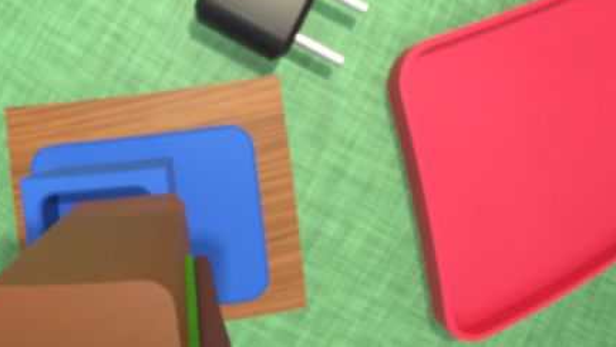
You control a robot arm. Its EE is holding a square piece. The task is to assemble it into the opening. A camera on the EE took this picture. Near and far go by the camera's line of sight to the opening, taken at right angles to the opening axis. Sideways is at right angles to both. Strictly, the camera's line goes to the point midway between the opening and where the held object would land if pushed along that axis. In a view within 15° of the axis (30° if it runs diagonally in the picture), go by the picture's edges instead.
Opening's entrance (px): [99, 246]
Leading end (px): [132, 251]
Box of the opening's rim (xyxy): [38, 187, 162, 299]
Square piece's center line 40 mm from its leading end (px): [99, 330]
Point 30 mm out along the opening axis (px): [69, 285]
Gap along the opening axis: 3 mm
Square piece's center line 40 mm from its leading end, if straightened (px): [102, 315]
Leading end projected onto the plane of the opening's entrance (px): [134, 248]
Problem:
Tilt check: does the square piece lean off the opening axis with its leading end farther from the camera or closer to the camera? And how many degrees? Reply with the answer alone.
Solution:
Closer, 3°
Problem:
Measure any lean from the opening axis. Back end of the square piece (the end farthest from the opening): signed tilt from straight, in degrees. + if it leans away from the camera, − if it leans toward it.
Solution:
3°
